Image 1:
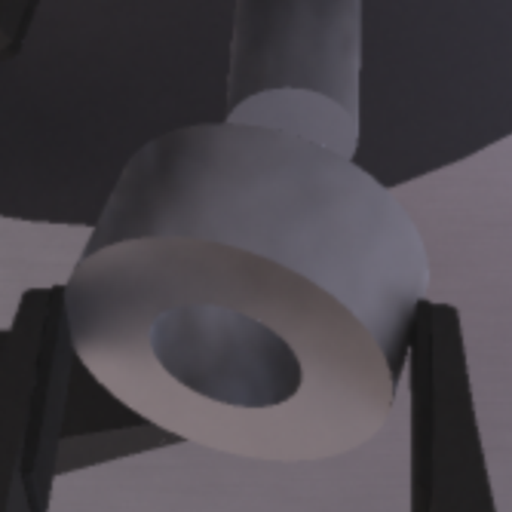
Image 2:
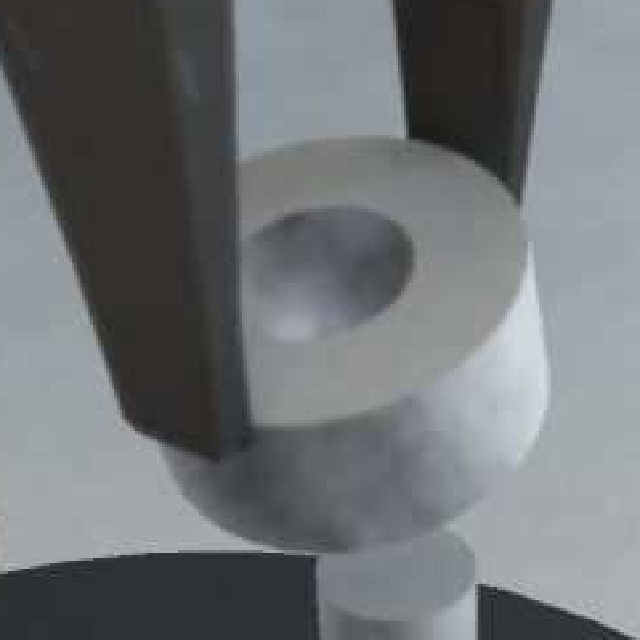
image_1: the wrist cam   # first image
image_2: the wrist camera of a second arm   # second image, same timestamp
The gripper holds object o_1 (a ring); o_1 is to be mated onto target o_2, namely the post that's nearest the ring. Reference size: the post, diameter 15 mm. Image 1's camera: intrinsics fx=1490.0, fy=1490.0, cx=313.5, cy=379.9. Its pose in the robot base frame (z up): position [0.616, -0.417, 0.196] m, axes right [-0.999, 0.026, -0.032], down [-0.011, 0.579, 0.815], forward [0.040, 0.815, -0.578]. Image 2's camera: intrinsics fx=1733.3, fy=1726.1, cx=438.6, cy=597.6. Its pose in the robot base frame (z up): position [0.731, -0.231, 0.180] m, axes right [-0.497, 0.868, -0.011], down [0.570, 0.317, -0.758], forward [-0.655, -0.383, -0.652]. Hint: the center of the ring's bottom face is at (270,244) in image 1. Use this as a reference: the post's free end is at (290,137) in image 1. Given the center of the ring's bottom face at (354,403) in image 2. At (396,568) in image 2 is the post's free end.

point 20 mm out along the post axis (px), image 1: (283,275)
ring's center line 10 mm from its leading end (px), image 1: (241,317)
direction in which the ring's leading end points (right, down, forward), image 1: [0.27, -0.77, 0.57]
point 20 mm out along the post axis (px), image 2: (390,388)
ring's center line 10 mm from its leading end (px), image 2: (331,319)
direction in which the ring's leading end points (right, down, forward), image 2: [0.15, 0.61, 0.78]
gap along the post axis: 18.2 mm
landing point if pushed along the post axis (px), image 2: (362,566)
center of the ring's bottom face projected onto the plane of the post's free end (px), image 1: (278,118)
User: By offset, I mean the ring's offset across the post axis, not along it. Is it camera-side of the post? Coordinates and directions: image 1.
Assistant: Yes.
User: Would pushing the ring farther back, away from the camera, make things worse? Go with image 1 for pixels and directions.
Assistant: No
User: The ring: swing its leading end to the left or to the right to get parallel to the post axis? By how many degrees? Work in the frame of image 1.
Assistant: 14° left
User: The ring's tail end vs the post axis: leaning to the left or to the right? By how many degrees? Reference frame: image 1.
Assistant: 14° left
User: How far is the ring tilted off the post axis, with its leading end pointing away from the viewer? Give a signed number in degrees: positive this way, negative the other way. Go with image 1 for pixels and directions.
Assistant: 0
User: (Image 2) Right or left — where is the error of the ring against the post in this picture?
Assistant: Left
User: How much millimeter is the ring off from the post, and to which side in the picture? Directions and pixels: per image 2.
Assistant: 3.1 mm to the left
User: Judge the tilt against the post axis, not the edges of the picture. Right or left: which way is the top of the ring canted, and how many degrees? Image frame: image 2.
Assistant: Left, 9 degrees
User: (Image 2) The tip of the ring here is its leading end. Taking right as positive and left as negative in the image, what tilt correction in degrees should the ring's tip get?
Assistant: -9°
